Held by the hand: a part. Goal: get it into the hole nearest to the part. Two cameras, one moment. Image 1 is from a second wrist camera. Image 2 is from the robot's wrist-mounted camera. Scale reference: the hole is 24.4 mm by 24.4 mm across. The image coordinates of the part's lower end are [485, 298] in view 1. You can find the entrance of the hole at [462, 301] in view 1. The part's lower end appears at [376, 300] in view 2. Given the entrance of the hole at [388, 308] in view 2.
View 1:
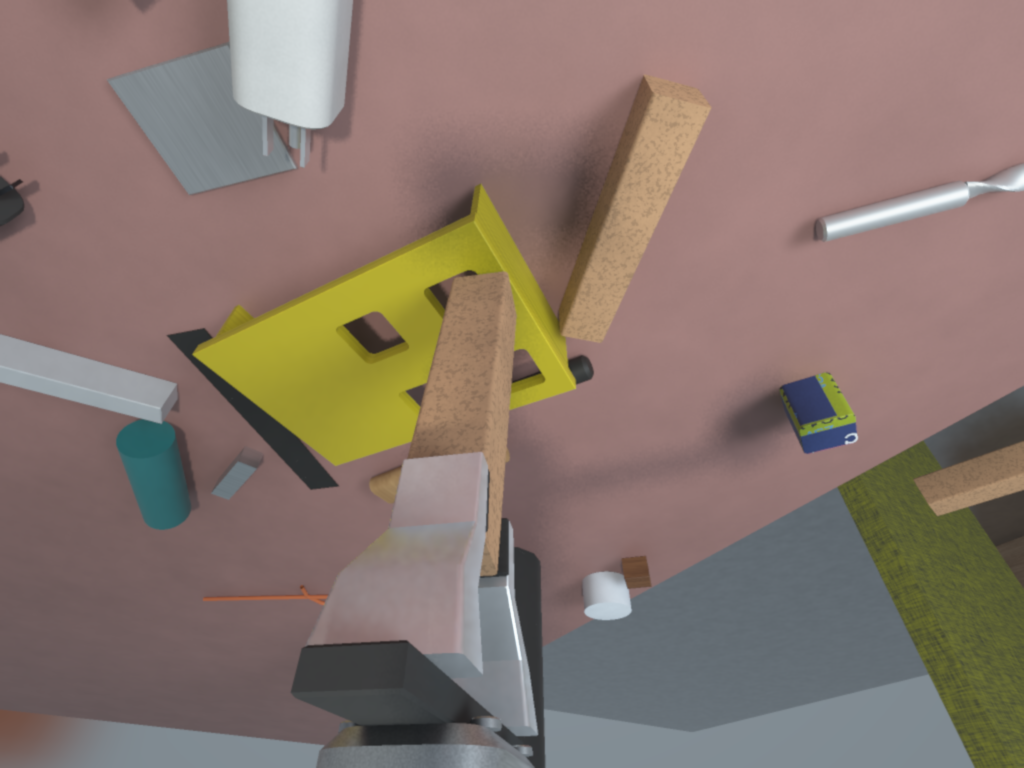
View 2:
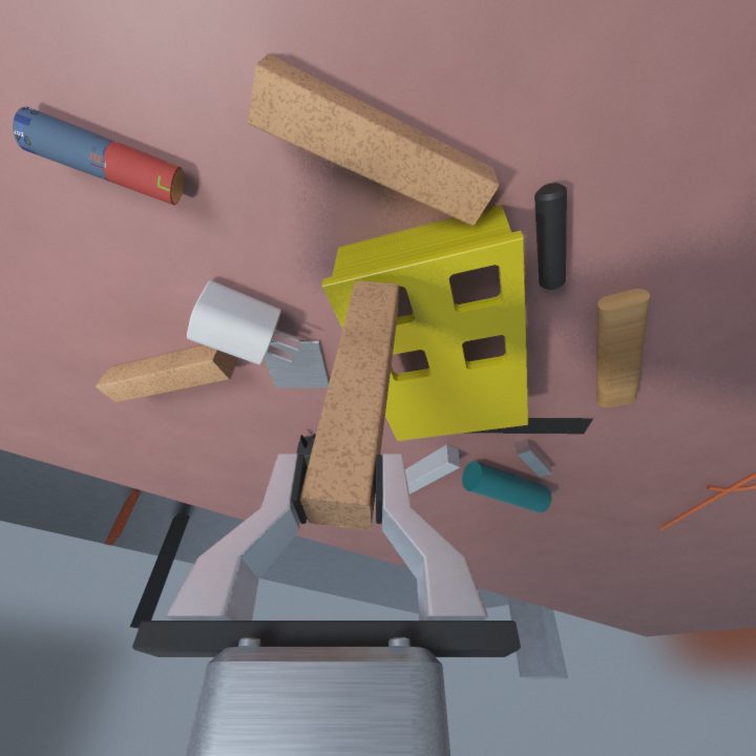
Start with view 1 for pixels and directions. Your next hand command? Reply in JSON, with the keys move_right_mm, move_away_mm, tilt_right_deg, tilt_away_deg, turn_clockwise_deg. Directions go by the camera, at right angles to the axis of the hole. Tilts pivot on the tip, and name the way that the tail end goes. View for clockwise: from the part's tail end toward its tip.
{"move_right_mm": -9.0, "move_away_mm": 9.1, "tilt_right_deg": 2, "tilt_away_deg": 3, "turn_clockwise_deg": -17}
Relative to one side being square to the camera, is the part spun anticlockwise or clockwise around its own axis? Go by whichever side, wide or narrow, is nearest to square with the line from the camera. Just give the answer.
Anticlockwise
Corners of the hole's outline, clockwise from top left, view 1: [420, 290], [473, 267], [502, 312], [452, 332]
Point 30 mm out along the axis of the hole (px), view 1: [455, 350]
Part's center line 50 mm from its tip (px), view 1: [471, 385]
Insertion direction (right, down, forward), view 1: [0.02, -0.72, 0.69]
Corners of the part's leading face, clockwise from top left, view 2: [354, 280], [399, 283], [397, 318], [356, 315]
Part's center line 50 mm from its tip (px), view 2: [362, 376]
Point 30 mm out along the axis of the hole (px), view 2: [386, 348]
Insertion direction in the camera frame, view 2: [0.05, -0.76, 0.65]
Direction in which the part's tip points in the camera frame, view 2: [0.11, -0.76, 0.64]
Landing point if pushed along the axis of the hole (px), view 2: [377, 290]
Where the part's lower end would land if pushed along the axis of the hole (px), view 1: [486, 286]
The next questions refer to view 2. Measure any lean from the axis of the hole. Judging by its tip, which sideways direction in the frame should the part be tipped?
Left
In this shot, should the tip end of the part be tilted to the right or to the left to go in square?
It should be tilted to the left.
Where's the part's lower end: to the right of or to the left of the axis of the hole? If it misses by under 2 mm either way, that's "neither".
Left
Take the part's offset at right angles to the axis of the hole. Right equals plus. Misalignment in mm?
-6.3 mm
